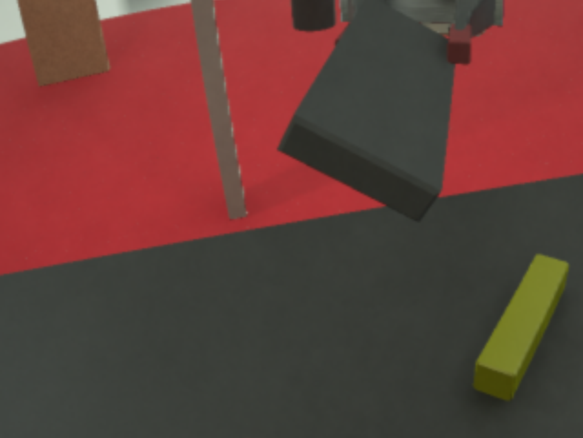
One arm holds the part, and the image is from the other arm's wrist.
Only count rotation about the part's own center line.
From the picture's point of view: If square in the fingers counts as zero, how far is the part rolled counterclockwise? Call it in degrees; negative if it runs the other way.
-29
